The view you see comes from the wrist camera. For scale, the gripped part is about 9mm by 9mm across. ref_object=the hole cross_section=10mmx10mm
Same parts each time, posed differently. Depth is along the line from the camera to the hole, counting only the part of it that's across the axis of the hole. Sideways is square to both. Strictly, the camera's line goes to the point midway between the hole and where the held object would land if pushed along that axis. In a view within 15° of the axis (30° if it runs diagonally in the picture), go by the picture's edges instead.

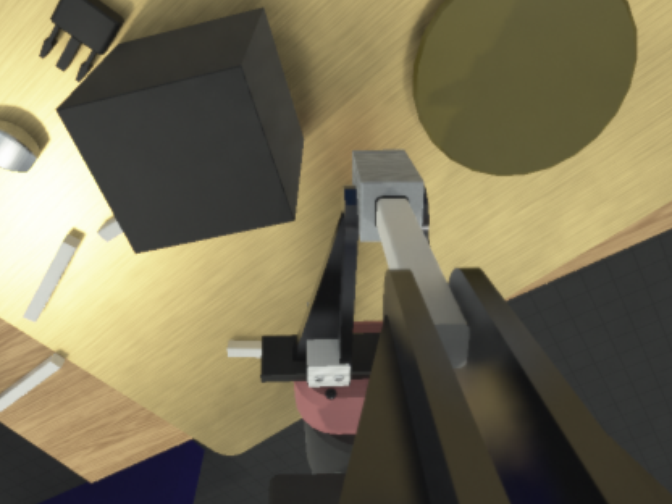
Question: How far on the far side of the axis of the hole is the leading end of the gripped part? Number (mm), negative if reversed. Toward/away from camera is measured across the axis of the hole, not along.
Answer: 0.0
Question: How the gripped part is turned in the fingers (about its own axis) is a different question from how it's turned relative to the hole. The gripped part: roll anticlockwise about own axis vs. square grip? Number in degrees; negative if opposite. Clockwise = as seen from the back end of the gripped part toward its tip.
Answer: 0
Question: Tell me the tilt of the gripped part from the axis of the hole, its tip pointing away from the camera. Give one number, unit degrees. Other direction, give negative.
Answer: 0

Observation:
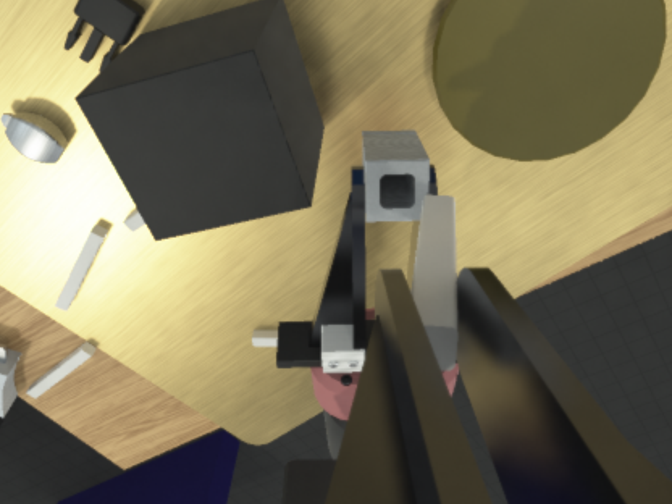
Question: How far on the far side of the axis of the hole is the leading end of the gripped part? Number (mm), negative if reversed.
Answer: 9.0
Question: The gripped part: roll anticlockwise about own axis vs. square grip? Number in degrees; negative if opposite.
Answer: 0

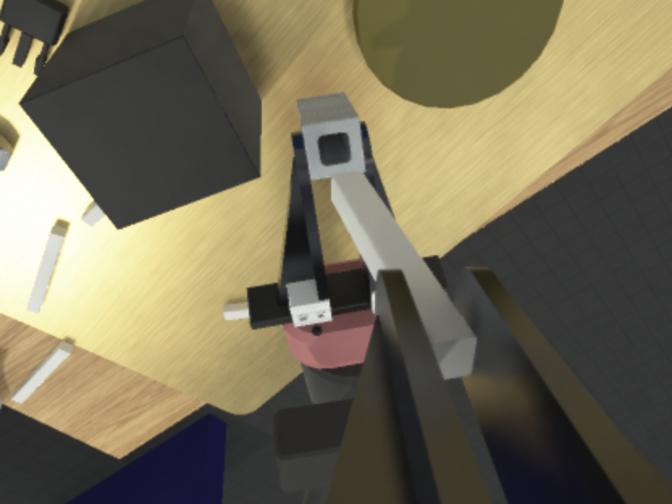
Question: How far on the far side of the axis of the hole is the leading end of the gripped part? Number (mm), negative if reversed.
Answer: 2.6
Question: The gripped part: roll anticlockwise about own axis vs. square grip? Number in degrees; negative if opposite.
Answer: -1
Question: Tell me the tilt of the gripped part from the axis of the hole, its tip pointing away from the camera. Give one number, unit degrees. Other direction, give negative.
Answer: -9

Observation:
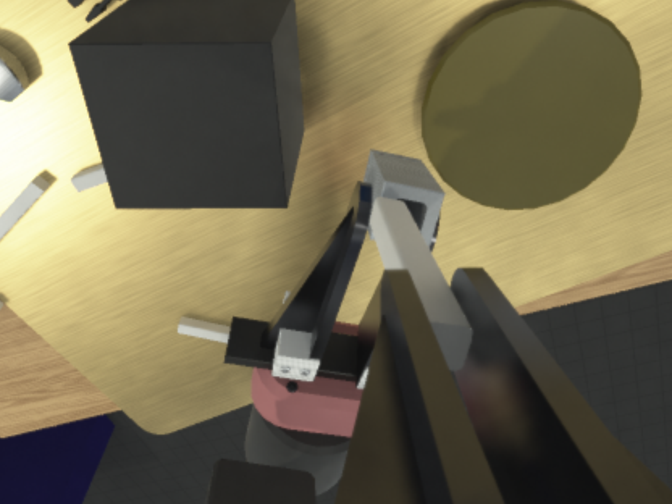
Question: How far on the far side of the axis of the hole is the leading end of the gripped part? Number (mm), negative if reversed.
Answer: -3.6
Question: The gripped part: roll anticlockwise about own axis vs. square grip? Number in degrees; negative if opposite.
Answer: -12
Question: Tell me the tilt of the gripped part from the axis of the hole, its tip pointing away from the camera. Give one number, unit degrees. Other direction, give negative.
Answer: 0

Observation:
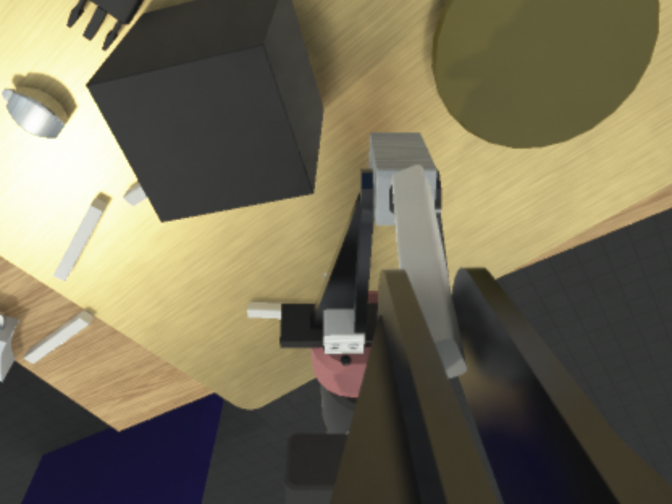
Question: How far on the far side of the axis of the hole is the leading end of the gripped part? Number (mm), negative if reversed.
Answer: -8.9
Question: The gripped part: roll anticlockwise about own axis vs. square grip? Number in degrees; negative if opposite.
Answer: 25
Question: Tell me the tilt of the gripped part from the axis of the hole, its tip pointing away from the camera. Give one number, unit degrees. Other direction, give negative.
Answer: -4

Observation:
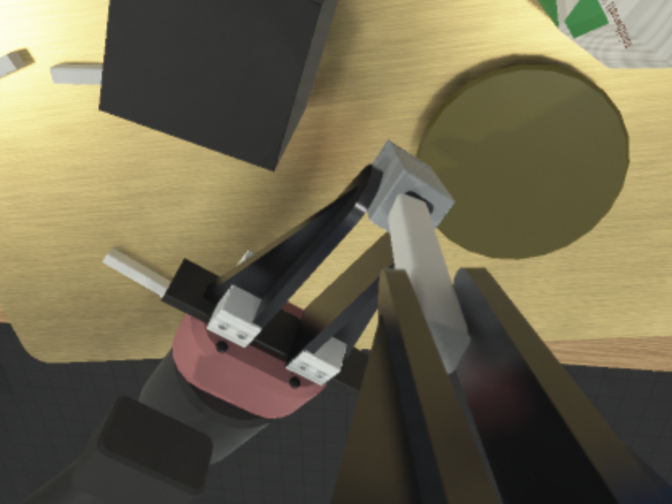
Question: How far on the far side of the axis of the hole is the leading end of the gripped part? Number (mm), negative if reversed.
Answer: -1.2
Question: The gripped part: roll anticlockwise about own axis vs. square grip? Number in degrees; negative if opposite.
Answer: -21

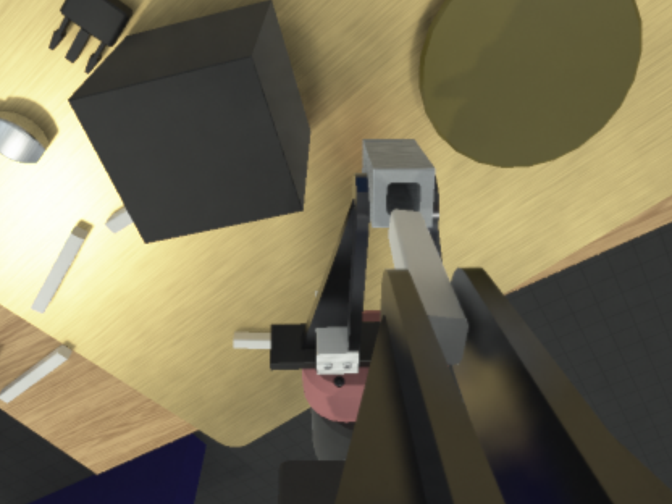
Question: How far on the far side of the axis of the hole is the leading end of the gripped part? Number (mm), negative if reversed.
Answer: 5.7
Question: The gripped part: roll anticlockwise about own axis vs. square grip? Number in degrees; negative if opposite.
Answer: -6
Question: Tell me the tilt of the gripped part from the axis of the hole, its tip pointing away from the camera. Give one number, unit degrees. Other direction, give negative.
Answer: 5

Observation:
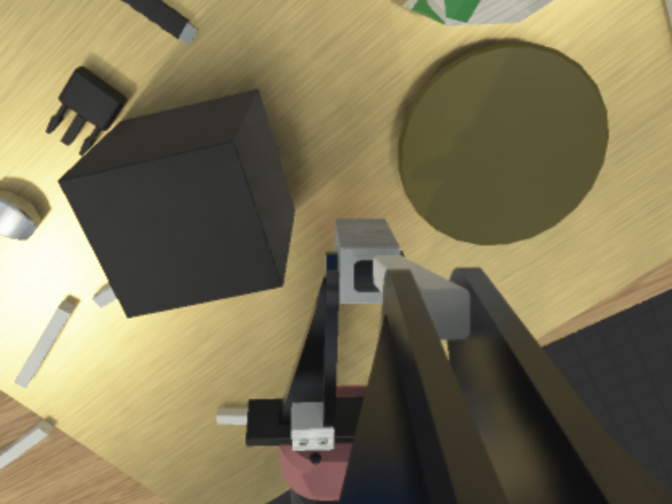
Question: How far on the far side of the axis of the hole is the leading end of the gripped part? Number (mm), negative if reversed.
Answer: -1.5
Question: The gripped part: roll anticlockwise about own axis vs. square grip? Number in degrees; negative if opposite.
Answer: 0
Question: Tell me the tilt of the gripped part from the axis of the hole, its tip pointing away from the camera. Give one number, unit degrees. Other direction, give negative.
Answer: 10
